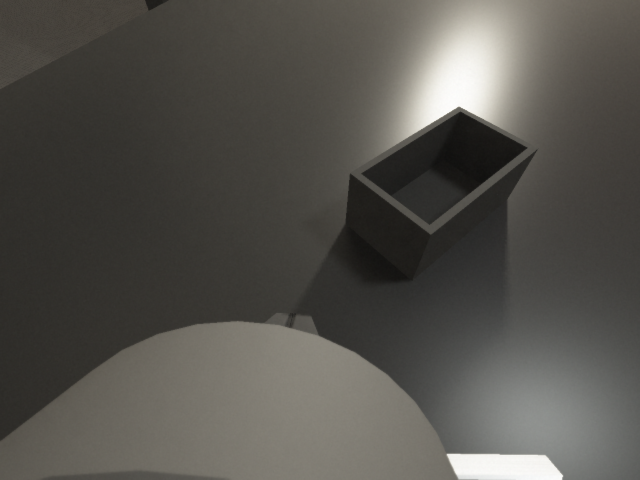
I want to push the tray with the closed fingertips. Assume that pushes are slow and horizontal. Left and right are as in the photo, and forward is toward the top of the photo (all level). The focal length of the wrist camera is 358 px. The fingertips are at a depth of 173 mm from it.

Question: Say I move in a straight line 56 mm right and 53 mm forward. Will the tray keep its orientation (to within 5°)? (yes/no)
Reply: yes
